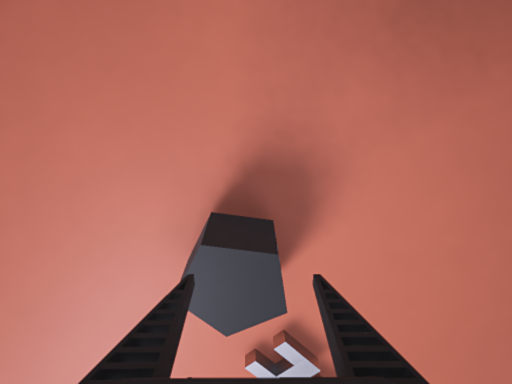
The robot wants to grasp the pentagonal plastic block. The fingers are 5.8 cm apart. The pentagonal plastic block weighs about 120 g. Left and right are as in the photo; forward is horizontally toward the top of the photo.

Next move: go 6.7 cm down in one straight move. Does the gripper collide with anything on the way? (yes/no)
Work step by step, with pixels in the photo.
Path of the gripper's tip: (253, 279) to (253, 216)
Height above the table: 5.9 cm to -0.8 cm
After 1.9 cm, a finger hits the pentagonal plastic block at (195, 261).
Answer: yes
